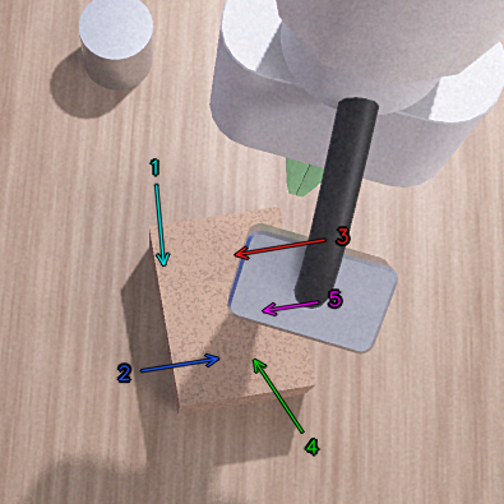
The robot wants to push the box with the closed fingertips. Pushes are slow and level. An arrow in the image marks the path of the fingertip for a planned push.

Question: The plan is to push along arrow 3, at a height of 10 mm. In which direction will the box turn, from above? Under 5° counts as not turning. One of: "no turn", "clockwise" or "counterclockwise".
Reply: counterclockwise
